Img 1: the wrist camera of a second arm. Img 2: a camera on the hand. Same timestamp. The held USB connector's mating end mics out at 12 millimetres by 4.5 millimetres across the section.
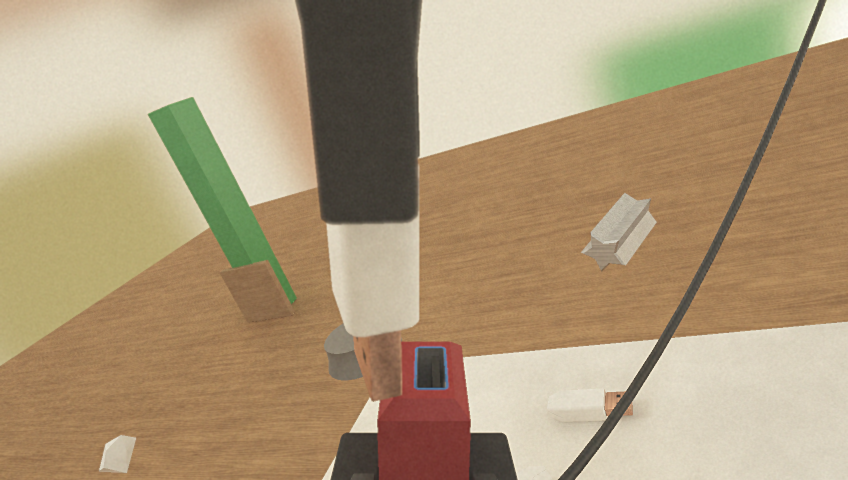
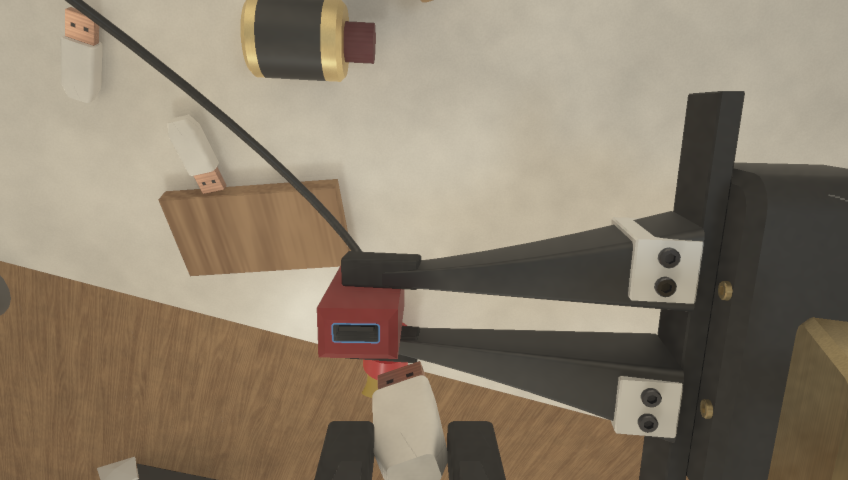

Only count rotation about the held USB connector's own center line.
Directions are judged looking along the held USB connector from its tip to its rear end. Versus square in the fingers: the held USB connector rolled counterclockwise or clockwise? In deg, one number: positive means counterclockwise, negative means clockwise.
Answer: -18

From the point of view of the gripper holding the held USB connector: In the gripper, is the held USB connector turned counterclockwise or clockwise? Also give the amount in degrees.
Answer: counterclockwise, 18°

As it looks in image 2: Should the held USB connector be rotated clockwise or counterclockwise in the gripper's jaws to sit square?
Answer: clockwise

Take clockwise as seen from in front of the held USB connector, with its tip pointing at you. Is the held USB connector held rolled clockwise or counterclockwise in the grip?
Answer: clockwise
